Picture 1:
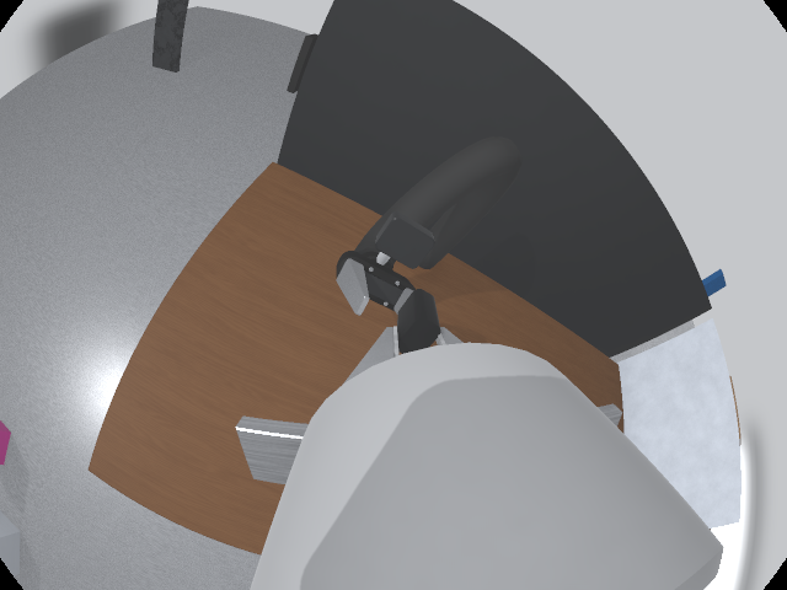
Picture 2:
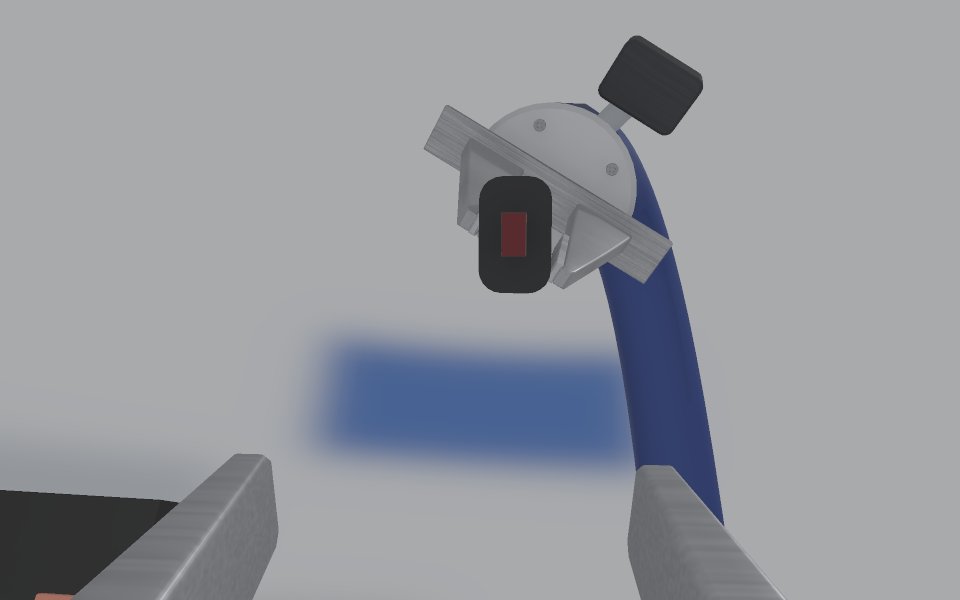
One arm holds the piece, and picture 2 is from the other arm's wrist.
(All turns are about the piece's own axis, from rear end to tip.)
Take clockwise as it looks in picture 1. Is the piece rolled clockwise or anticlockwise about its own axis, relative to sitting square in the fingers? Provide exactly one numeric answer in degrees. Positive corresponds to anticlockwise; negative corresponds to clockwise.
-31
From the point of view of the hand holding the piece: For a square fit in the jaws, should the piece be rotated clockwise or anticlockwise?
anticlockwise
